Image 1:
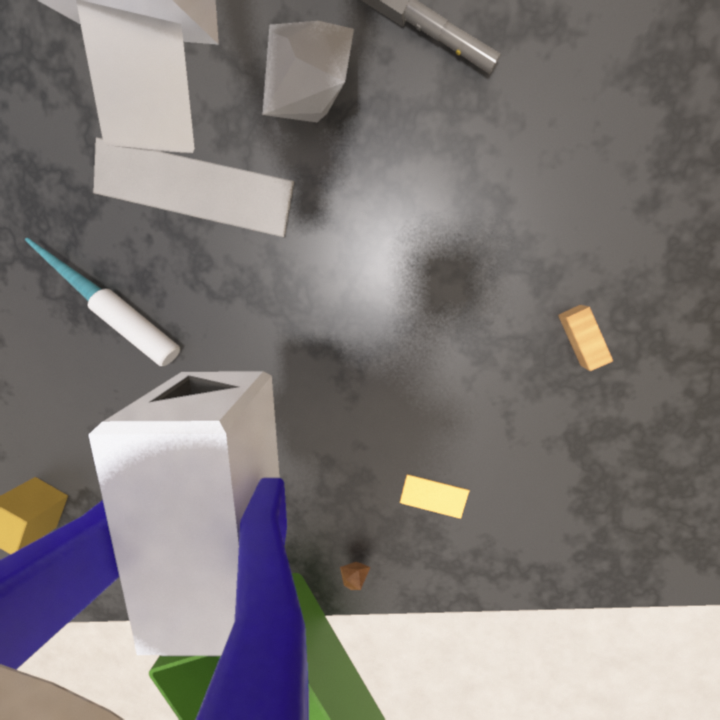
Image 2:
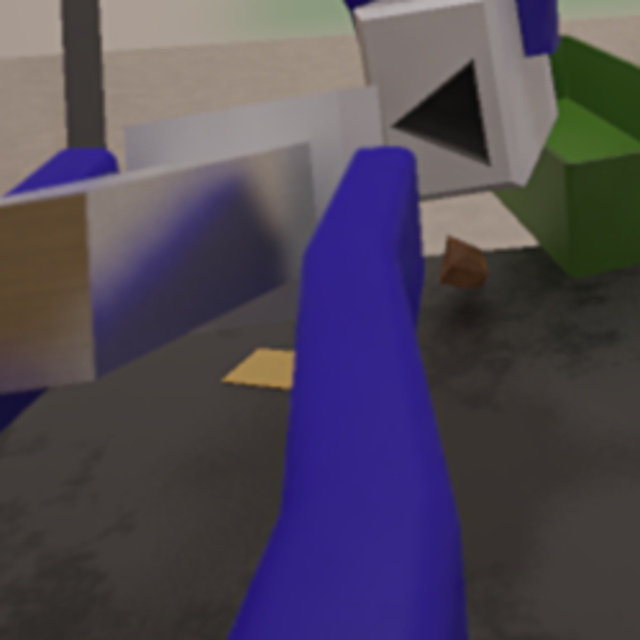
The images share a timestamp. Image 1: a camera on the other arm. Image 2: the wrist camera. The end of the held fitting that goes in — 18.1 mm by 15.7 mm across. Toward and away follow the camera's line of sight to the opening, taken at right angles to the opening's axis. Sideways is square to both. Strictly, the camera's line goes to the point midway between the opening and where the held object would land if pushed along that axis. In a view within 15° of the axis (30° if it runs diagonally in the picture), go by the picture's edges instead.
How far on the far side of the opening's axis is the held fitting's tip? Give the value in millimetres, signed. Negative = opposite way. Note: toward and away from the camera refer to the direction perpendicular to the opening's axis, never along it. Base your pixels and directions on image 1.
-5.2

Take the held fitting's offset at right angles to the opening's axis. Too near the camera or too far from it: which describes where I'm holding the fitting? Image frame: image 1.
Too near the camera.

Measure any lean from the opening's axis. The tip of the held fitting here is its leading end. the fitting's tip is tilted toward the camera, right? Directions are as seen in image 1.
no

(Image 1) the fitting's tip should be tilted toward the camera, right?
yes

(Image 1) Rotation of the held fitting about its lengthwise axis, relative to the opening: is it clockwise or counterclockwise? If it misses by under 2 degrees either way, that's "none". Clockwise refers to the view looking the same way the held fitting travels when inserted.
none

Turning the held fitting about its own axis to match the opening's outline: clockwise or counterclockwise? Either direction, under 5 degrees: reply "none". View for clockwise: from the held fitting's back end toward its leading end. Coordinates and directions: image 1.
none

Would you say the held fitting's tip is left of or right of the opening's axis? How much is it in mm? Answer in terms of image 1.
left, 2.6 mm

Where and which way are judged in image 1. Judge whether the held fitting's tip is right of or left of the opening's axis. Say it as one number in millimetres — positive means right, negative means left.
-2.6

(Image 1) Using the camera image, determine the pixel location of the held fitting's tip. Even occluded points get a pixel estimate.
[149, 149]

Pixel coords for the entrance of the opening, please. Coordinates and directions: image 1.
[193, 387]

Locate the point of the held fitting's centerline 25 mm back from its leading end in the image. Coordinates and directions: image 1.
[129, 12]

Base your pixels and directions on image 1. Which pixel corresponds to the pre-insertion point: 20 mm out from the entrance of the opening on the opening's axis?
[184, 319]

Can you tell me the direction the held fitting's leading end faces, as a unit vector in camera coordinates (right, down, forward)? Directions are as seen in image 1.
[-0.06, 0.90, 0.42]

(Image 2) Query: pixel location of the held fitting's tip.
[360, 174]

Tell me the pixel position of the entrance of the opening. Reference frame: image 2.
[451, 117]

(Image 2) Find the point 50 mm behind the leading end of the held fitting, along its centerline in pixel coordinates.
[168, 237]

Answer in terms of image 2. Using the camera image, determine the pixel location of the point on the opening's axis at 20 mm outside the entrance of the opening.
[429, 141]

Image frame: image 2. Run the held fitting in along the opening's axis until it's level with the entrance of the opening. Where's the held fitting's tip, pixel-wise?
[447, 90]

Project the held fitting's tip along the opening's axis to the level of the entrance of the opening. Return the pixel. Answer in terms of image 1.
[184, 394]

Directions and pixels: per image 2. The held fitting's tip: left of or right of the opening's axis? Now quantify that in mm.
left, 1.0 mm

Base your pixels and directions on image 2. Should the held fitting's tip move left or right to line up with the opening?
right
